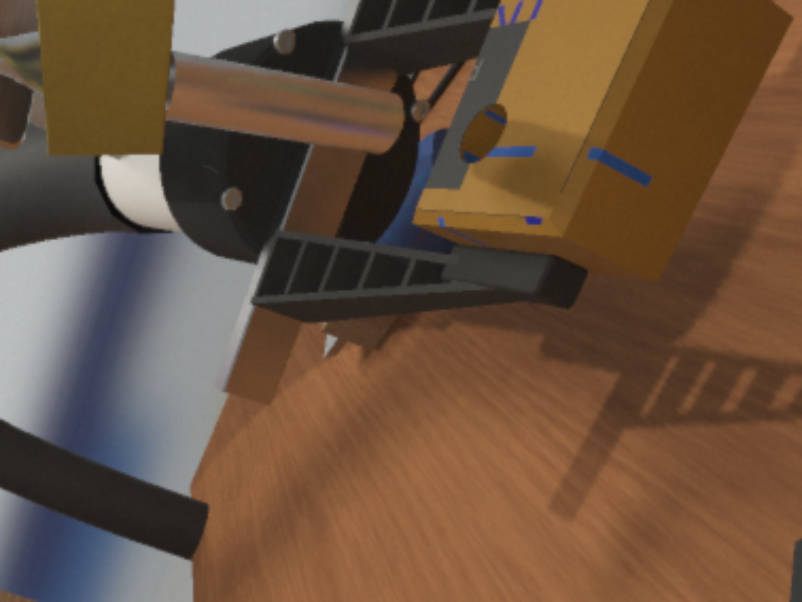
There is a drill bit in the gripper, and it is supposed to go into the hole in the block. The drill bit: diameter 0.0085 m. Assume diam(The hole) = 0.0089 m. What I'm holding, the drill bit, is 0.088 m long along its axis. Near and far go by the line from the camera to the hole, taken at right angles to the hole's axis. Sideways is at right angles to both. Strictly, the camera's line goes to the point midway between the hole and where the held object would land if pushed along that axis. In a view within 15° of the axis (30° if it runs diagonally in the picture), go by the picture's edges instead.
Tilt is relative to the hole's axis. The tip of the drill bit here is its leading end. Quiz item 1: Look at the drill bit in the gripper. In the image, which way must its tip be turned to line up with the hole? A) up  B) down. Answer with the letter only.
B
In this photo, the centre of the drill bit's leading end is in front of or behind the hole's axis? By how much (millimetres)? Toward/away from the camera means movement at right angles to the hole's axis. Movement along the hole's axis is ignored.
3.9 mm behind
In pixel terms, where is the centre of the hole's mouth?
(482, 133)
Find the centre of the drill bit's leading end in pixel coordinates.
(389, 125)
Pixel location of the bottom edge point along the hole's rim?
(465, 162)
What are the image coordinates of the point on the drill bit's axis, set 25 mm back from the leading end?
(249, 100)
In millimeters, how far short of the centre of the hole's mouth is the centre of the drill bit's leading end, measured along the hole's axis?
13.6 mm
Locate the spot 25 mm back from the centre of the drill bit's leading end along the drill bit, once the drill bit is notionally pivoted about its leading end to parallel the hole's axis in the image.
(258, 60)
